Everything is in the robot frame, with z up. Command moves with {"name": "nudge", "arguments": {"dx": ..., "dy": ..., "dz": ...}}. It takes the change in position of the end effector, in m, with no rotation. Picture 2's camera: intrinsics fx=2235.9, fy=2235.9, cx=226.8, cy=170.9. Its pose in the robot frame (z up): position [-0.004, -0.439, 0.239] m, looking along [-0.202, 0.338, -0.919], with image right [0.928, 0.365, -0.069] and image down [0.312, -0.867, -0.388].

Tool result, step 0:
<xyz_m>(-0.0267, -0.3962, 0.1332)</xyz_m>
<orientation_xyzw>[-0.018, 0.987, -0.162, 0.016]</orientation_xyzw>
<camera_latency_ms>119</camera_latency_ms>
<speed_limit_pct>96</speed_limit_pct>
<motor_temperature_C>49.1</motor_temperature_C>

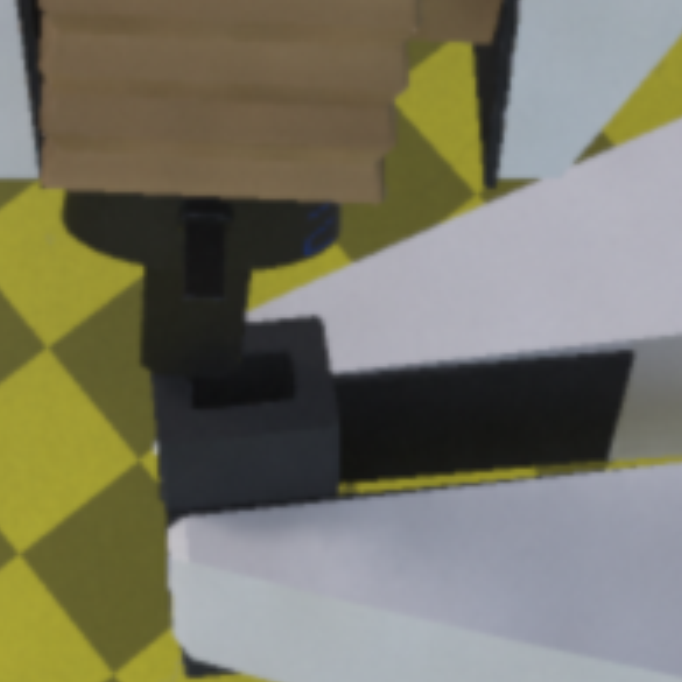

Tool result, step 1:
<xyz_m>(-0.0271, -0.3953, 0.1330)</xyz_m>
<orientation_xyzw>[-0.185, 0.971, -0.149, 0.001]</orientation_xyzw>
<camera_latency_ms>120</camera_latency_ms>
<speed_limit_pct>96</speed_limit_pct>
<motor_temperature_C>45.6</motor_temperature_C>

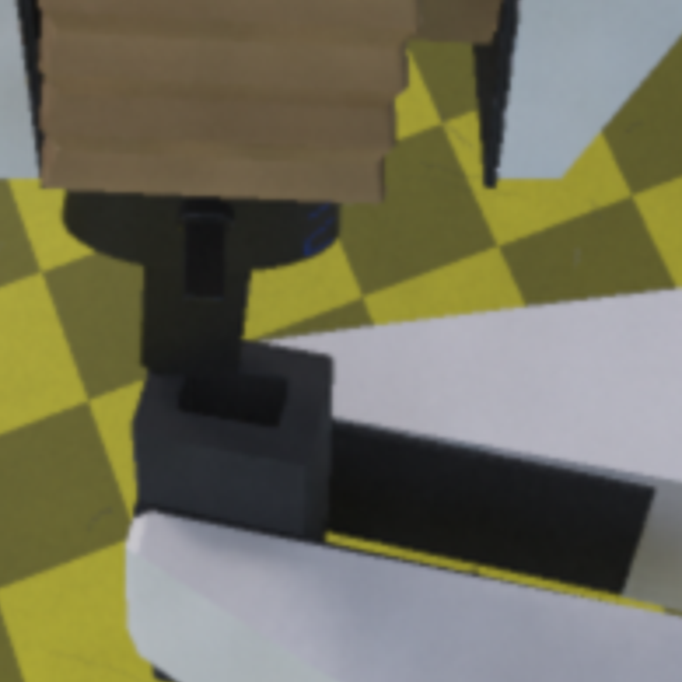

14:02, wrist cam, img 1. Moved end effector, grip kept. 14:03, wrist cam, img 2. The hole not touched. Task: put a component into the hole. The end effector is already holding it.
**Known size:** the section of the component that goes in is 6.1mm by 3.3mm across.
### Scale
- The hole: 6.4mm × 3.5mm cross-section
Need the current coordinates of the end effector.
(-0.0271, -0.3953, 0.1330)
